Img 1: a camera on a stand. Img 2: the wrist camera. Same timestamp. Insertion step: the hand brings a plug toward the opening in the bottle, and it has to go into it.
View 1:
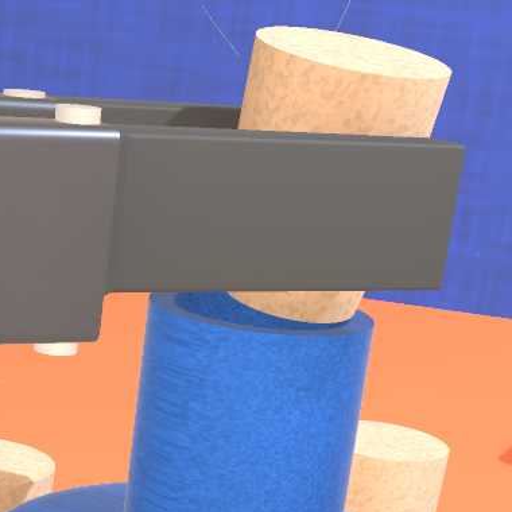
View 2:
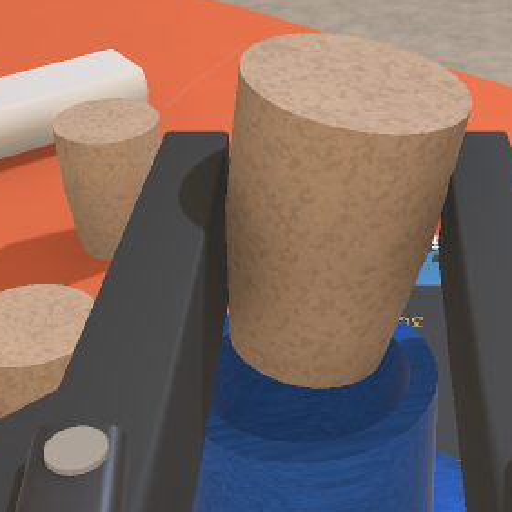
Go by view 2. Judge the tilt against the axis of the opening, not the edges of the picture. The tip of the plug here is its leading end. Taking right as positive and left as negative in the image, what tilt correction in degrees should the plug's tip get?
10°
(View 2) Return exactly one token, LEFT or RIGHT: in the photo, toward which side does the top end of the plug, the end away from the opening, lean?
RIGHT
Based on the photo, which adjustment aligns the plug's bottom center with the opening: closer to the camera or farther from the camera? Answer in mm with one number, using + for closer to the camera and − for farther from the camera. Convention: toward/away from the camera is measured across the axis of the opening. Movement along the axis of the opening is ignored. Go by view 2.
4.1
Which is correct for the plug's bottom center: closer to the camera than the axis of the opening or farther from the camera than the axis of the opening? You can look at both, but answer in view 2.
farther
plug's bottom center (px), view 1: [288, 295]
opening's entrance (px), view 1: [260, 308]
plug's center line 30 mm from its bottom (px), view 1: [345, 80]
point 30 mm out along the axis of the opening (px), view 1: [291, 85]
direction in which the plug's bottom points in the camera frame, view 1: [-0.15, 0.89, 0.43]
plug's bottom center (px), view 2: [306, 337]
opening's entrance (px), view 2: [305, 371]
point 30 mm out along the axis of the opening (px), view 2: [299, 141]
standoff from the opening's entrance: 1.8 mm
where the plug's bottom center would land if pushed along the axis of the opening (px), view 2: [307, 350]
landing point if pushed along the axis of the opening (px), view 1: [286, 308]
